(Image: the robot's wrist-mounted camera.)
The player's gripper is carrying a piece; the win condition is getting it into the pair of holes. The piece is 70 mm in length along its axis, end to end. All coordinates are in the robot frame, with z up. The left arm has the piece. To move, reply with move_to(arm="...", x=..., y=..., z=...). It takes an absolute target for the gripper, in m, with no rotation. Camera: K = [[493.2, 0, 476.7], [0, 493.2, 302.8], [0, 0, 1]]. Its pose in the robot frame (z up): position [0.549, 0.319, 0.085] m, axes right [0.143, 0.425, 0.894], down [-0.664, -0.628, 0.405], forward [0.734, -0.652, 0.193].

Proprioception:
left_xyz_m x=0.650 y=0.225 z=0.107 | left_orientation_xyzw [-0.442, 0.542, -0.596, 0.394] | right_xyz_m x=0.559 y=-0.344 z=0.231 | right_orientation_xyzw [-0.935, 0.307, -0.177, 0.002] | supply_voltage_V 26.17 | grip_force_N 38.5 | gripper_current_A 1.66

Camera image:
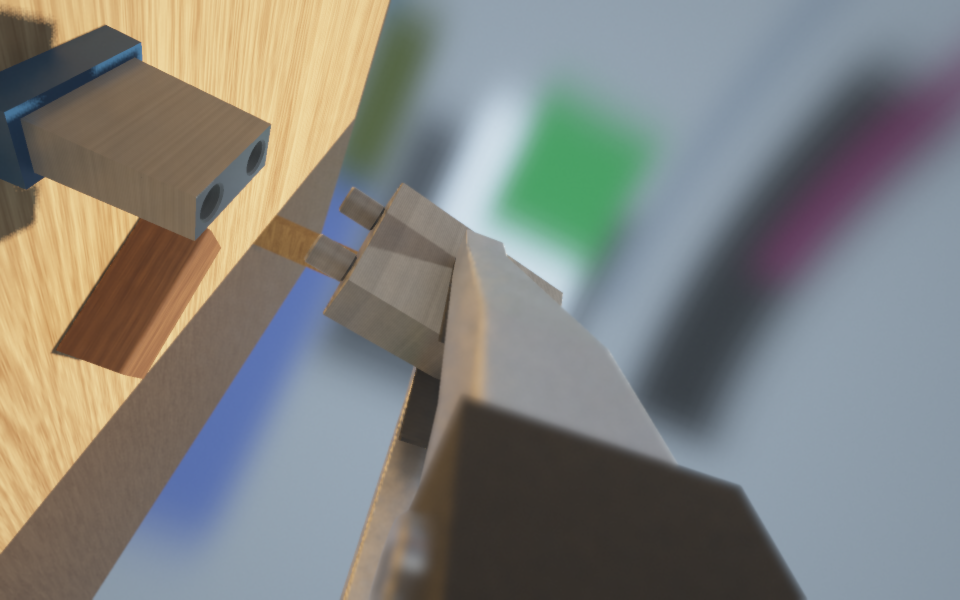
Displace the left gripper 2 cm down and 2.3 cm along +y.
move_to(arm="left", x=0.650, y=0.248, z=0.087)
